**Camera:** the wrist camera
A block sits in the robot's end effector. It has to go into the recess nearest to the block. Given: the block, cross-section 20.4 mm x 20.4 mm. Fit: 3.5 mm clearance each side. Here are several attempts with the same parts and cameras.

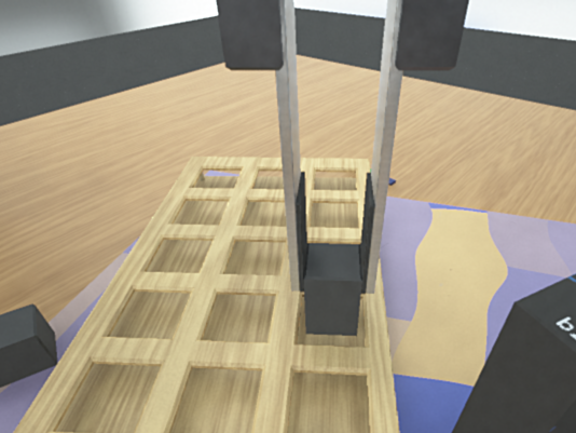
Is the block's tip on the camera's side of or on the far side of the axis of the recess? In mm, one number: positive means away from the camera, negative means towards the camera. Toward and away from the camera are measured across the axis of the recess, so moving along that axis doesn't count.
0.0
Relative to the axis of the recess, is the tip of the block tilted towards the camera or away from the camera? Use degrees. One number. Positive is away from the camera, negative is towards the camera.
0
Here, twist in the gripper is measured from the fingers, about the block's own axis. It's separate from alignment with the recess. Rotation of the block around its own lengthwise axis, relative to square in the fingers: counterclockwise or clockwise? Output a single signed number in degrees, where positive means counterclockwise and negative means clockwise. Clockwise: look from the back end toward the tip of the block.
0
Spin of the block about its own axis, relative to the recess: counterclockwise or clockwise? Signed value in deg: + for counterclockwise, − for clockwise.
0
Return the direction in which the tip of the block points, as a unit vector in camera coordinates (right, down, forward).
[0.02, 0.76, 0.66]
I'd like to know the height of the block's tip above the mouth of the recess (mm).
0.1

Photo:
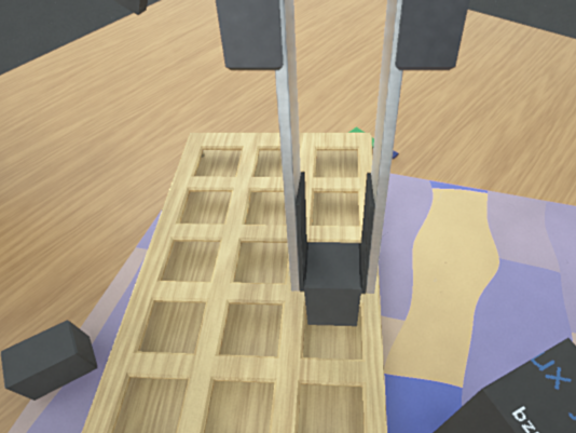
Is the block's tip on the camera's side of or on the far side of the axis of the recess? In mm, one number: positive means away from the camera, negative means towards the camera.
+2.0
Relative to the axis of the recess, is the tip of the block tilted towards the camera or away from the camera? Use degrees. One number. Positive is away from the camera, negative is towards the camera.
0
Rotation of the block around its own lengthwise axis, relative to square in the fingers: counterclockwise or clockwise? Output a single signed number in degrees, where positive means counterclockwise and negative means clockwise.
0
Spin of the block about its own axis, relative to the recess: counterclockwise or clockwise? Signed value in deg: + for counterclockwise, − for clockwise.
0
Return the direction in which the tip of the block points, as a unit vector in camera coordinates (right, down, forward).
[0.04, 0.57, 0.82]
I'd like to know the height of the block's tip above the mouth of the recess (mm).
21.4

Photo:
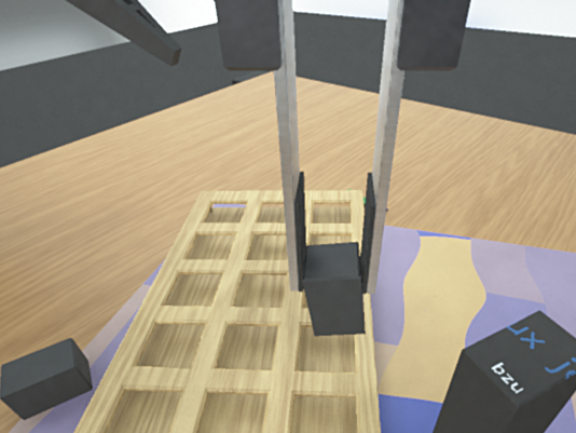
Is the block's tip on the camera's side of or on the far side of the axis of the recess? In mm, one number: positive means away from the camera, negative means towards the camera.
-7.9
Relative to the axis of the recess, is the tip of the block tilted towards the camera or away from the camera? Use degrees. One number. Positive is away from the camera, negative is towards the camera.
0
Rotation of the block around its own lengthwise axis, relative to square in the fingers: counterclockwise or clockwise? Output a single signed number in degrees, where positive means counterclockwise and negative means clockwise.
0
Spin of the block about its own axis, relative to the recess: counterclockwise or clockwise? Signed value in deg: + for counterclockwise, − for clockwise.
0
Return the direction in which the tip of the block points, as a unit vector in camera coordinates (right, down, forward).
[0.15, 0.75, 0.64]
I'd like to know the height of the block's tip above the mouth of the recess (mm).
30.7

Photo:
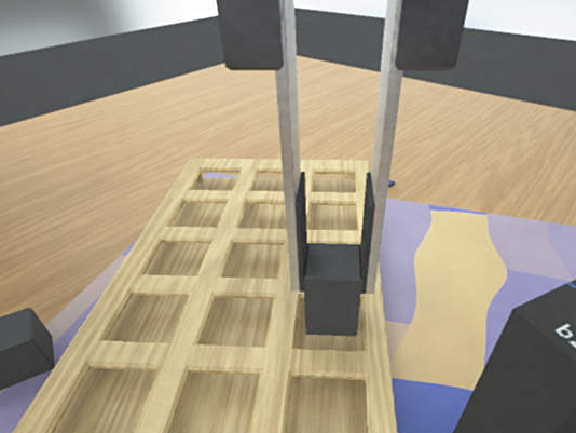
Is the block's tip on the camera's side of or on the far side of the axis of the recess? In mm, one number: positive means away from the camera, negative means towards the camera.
+1.3
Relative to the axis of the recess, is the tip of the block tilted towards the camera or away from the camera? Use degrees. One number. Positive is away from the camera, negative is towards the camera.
-1
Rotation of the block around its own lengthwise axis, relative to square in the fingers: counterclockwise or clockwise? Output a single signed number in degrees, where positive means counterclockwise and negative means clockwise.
0
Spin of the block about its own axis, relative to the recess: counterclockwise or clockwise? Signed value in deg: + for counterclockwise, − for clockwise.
0
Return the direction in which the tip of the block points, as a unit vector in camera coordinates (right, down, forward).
[0.02, 0.76, 0.65]
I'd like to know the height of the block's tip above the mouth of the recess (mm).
0.7

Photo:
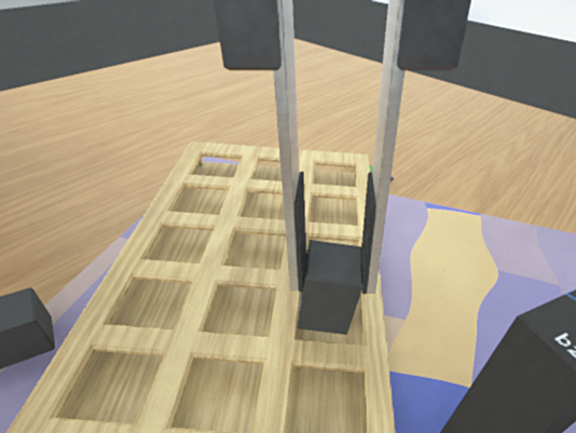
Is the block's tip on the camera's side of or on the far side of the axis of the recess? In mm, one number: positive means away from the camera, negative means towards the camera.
-2.1
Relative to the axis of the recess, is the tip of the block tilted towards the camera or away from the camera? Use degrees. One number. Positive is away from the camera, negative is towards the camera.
+2
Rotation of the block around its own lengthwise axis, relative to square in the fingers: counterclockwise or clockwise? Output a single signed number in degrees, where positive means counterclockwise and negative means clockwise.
0
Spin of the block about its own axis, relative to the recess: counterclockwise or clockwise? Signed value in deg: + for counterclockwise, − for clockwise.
0
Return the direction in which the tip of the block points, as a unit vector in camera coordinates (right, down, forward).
[-0.12, 0.69, 0.71]
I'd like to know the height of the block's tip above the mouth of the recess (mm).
2.7

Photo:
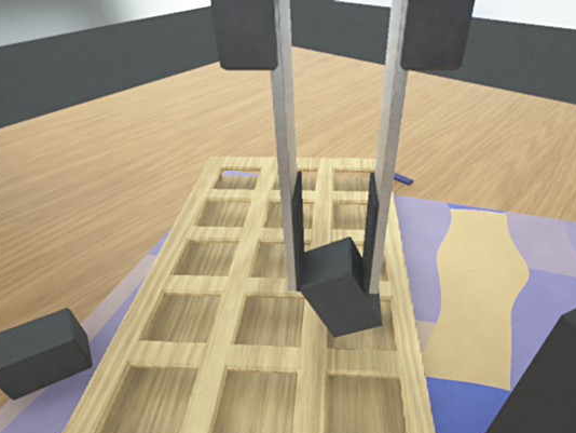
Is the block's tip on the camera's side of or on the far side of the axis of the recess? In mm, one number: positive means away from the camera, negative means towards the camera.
-1.7
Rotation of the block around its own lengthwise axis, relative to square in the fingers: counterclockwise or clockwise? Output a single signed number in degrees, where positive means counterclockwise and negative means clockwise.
0
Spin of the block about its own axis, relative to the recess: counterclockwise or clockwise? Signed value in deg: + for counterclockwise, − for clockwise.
0
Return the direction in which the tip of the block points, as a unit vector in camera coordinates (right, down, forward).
[0.45, 0.68, 0.57]
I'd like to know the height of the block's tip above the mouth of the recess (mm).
6.6

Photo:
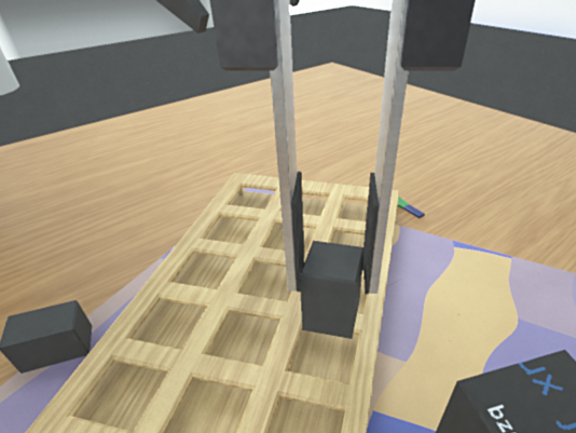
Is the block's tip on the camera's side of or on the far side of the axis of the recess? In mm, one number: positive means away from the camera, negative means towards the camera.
+2.0
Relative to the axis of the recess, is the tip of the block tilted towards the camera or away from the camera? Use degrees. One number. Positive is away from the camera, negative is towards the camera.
0
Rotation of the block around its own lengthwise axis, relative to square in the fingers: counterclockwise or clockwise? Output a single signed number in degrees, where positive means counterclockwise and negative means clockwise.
-10
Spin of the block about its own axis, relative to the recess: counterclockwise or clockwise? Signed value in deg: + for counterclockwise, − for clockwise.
0
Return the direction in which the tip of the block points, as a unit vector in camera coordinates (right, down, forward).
[0.02, 0.76, 0.66]
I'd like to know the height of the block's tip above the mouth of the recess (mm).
20.3

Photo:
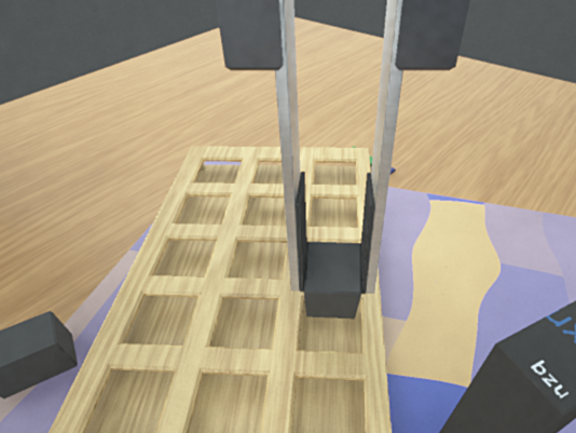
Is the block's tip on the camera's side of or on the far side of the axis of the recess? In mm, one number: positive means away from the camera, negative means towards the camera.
+6.0
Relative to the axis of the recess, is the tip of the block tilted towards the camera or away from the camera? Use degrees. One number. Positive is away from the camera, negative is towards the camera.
+18
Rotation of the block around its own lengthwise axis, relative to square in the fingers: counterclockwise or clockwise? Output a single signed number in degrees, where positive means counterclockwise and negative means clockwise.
0
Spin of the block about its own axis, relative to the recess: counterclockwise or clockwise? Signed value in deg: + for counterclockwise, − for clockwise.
0
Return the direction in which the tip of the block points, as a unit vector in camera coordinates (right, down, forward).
[0.02, 0.42, 0.91]
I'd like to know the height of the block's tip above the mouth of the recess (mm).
12.0
